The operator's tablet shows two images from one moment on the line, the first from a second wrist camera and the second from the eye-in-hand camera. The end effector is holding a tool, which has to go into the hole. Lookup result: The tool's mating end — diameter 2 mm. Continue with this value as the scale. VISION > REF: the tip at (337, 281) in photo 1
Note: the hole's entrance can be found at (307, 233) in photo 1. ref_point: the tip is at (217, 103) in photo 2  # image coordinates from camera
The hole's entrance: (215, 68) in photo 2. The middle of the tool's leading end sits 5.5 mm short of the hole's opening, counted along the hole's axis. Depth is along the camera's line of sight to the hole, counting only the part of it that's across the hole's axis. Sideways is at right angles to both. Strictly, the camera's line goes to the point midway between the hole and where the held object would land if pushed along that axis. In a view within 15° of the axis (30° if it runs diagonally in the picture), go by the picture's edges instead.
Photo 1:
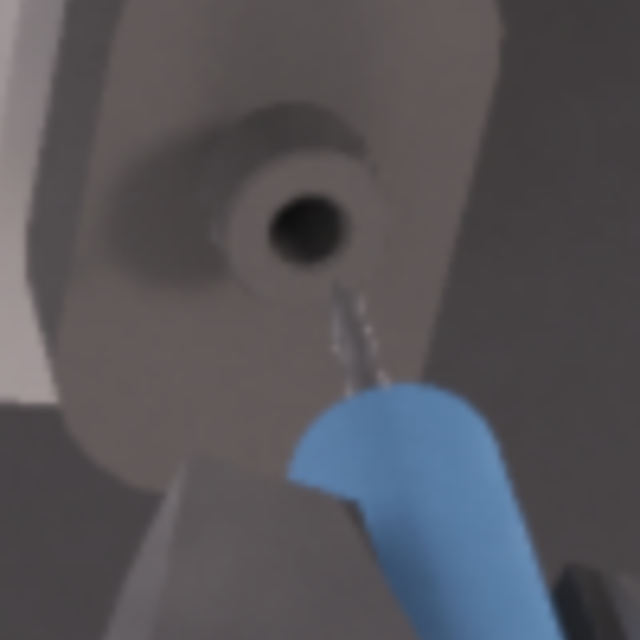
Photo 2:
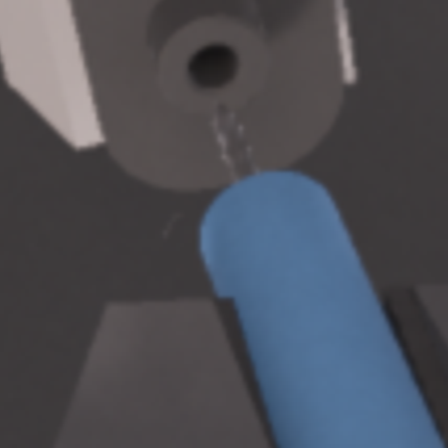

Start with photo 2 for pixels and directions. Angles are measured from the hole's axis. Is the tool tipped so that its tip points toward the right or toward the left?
Its tip points toward the left.

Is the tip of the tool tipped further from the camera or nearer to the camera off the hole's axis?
Further

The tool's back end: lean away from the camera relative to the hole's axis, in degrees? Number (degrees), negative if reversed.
-2

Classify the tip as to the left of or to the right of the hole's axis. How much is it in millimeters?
1 mm left

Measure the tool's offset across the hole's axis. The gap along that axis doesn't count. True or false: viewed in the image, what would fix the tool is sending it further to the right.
True

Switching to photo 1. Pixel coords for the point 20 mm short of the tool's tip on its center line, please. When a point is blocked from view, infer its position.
(392, 473)

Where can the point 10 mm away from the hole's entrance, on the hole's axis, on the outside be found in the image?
(341, 314)

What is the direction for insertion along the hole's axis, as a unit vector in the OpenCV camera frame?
[-0.05, -0.56, 0.83]

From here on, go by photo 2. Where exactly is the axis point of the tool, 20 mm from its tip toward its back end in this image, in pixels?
(268, 230)

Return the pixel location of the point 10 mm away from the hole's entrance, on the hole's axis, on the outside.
(234, 132)

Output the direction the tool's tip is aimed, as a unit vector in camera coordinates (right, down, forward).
[-0.07, -0.60, 0.80]

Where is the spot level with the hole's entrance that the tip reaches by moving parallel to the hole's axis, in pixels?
(207, 69)

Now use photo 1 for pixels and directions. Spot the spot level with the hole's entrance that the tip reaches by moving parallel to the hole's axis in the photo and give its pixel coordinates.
(318, 237)
